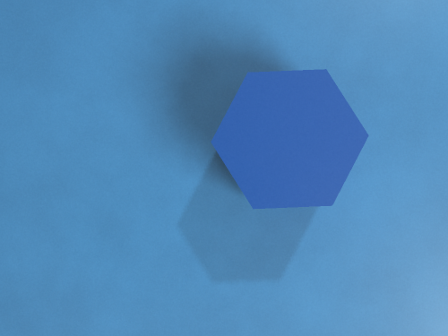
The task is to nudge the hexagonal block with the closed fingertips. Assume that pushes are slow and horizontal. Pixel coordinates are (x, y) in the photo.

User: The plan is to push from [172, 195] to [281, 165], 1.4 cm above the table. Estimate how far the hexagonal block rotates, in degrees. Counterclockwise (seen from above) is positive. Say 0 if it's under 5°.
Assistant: 18
